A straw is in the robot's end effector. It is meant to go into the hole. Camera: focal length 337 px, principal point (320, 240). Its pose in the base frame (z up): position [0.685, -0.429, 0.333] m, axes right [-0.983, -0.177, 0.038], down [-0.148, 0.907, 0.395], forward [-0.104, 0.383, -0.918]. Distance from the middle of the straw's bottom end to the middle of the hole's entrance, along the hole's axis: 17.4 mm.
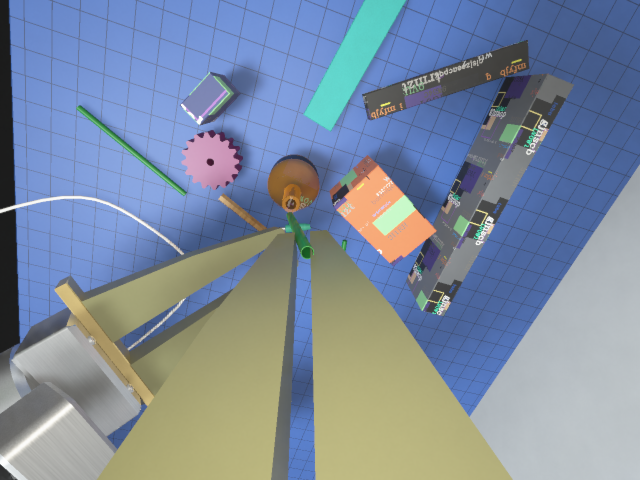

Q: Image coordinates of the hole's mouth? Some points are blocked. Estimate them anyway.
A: (290, 204)

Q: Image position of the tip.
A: (290, 215)

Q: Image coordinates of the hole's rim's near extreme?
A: (291, 199)

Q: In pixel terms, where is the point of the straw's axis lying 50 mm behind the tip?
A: (296, 228)

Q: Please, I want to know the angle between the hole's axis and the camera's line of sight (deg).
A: 17°

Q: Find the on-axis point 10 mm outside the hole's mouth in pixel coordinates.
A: (290, 208)

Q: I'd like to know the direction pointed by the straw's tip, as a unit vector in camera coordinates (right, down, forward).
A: [-0.14, -0.19, 0.97]

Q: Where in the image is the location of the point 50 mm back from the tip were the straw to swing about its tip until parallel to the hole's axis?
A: (285, 249)

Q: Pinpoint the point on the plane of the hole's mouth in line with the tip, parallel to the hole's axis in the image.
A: (291, 207)

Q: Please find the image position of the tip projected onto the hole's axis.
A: (289, 212)

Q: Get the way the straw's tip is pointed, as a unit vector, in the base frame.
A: [0.07, 0.22, -0.97]

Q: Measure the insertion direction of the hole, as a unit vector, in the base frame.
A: [0.00, 0.00, -1.00]

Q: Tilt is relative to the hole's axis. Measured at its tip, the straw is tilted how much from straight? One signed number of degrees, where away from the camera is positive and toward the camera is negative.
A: +13°

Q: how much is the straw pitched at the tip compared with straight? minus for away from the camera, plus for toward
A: -13°

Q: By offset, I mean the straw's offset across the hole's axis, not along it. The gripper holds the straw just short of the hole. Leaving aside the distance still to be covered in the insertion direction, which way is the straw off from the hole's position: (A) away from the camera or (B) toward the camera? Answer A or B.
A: A

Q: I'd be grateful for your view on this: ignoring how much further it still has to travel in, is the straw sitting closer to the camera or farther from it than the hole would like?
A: farther

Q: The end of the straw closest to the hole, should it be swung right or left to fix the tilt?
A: It should be swung right.

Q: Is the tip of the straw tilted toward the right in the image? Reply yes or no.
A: no

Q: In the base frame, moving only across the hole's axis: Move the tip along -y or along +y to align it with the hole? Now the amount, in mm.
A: -y, 1.9 mm
